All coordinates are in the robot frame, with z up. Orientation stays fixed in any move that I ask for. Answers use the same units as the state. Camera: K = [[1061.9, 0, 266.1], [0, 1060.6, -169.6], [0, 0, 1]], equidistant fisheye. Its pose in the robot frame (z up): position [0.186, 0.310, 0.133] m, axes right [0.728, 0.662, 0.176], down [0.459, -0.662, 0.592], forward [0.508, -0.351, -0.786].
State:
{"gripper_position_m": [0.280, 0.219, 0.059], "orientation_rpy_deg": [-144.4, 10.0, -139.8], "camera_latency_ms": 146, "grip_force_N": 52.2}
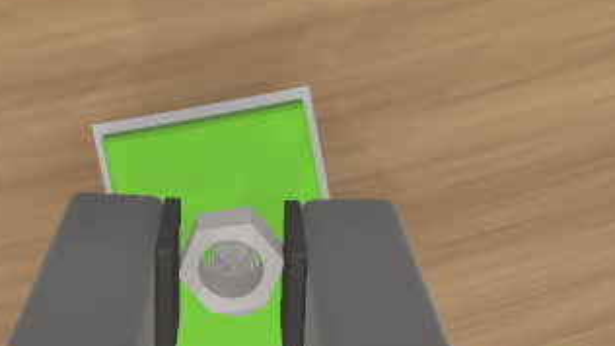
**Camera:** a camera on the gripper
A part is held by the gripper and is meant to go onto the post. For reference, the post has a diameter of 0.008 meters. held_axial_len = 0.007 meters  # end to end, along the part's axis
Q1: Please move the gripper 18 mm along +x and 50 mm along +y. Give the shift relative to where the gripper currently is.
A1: [0.018, 0.050, 0.000]
